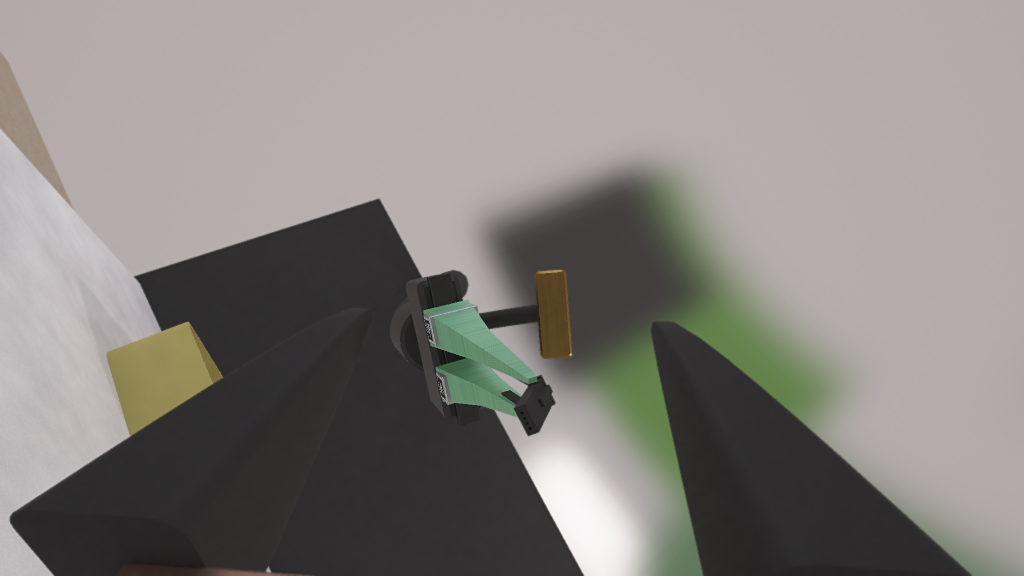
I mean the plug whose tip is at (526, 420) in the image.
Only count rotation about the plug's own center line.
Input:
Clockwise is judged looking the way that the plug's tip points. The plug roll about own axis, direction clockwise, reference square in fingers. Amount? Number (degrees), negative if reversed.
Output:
16
